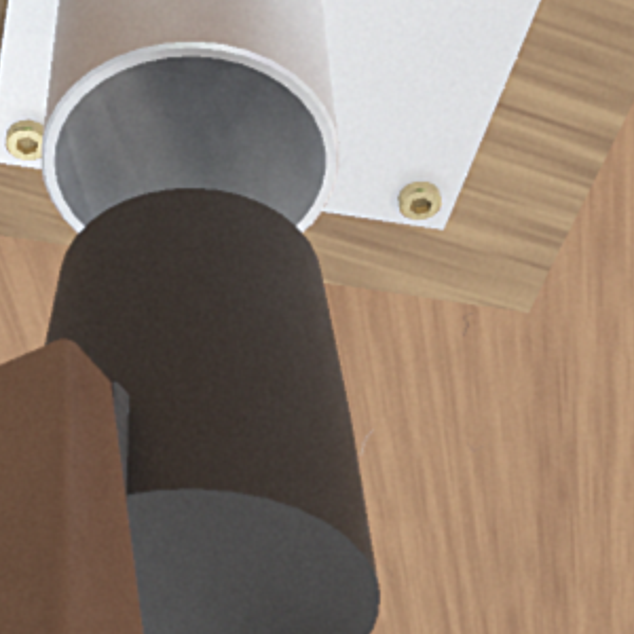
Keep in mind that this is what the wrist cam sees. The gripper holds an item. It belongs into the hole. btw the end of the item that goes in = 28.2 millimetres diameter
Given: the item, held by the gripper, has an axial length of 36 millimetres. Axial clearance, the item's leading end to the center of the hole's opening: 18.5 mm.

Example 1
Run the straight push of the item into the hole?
Yes. It's lined up and straight, so push it straight in.
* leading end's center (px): (190, 287)
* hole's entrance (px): (189, 167)
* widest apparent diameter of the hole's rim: 271 px
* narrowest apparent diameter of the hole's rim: 208 px
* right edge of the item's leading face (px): (321, 287)
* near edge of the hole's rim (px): (189, 56)
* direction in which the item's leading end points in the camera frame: [0.01, -0.67, 0.75]
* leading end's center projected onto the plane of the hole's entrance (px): (190, 165)
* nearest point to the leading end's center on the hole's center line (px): (189, 289)
